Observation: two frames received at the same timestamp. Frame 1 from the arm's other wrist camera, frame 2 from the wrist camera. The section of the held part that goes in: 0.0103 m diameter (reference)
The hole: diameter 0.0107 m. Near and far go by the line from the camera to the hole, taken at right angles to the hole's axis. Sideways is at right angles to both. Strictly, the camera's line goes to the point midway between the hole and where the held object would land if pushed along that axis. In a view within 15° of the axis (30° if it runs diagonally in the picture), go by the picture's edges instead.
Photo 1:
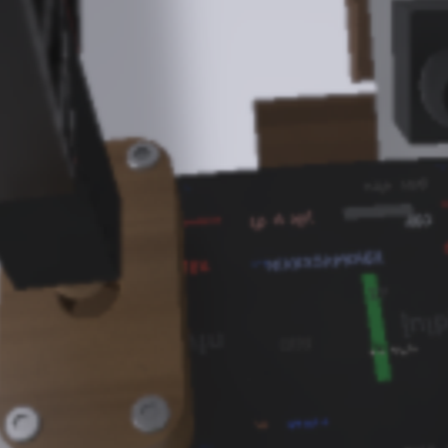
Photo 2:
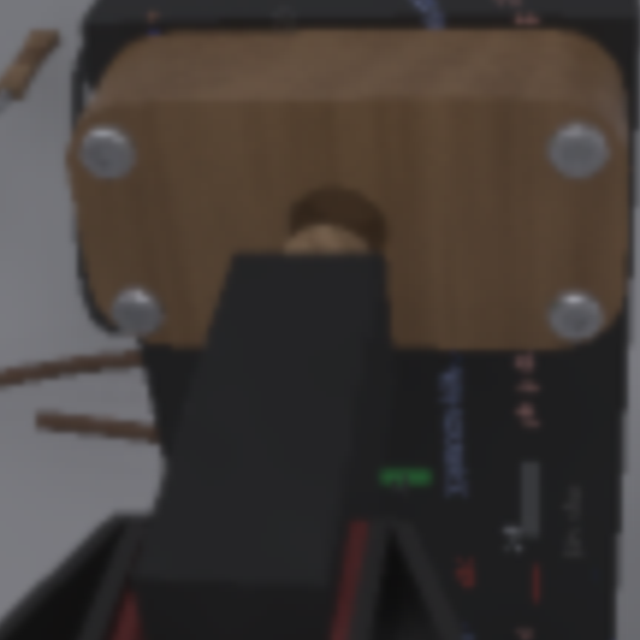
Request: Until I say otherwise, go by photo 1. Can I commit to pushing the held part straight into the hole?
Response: Yes. It's lined up and straight, so push it straight in.
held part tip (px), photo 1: [81, 272]
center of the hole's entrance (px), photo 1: [88, 288]
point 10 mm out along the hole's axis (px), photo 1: [76, 261]
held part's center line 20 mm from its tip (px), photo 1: [53, 209]
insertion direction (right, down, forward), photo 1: [0.01, 0.35, 0.94]
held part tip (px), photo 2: [328, 264]
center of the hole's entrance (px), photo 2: [336, 233]
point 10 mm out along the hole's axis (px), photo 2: [323, 286]
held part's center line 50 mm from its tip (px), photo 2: [249, 619]
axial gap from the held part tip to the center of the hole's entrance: 6.1 mm
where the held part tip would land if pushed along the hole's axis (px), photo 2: [336, 233]
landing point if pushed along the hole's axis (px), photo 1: [88, 288]
